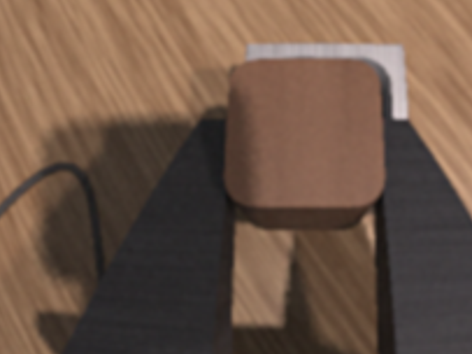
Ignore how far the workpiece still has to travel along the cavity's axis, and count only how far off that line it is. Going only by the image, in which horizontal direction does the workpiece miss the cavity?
Leftward
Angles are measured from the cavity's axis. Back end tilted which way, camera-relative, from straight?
Away from the camera.
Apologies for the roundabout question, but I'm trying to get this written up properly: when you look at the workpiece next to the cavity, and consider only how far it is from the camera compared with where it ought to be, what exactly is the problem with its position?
It's too close to the camera
